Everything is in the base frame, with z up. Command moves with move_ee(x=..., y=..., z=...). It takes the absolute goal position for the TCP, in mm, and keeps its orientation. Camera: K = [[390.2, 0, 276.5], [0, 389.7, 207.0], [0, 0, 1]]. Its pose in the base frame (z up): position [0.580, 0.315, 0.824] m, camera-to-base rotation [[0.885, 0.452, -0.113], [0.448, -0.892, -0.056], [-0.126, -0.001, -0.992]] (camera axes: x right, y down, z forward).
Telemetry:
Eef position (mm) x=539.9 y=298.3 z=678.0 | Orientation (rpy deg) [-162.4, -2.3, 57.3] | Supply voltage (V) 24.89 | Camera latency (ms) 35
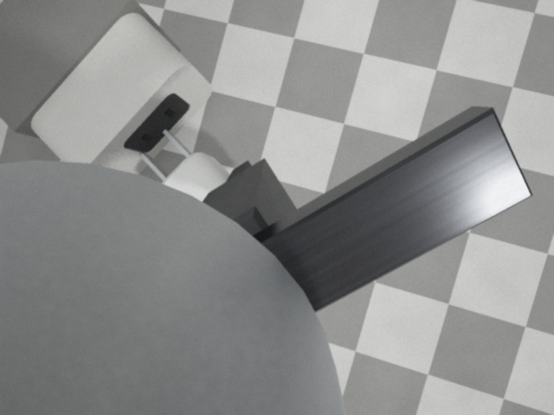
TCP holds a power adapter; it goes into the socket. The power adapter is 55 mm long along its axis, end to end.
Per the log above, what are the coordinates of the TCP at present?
x=539.9 y=298.3 z=678.0

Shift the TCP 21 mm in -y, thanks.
move_ee(x=539.9, y=277.3, z=678.0)

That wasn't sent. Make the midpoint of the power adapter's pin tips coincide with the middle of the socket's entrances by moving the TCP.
move_ee(x=540.4, y=305.2, z=682.9)
